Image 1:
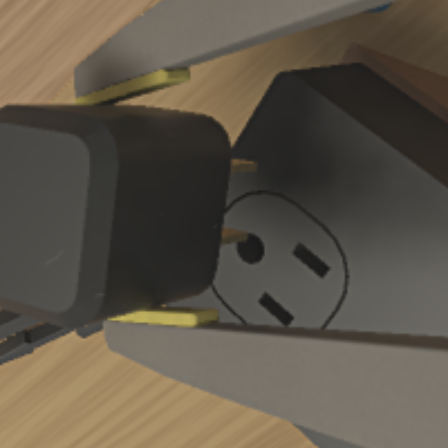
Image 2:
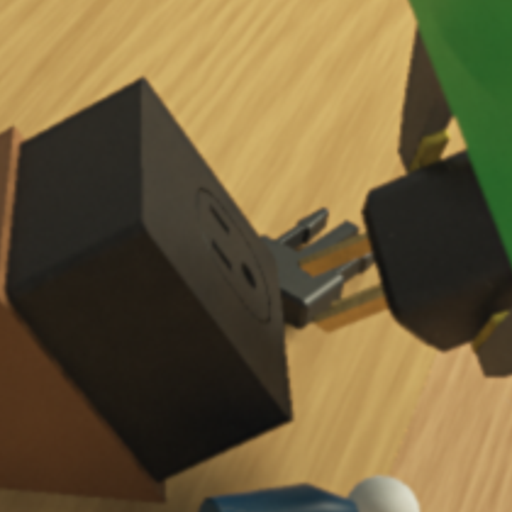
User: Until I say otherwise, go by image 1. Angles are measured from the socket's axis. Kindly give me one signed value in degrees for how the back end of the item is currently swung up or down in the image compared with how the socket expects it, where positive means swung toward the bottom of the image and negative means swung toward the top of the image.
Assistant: -3.4°
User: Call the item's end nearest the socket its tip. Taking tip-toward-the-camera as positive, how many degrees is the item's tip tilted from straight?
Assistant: -4.3 degrees
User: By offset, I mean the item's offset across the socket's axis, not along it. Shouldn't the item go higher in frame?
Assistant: No
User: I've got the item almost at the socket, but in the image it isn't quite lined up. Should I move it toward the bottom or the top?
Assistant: bottom
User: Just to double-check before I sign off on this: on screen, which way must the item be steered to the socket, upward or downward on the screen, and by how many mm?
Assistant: Downward, 16.7 mm
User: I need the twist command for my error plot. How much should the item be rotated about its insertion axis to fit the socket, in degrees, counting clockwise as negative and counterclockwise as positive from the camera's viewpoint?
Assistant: -28.1°
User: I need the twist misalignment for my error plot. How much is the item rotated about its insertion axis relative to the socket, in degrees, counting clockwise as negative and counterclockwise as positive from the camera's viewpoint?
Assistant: 28.1°
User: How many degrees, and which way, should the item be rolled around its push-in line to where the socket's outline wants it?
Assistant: 28.1° clockwise.
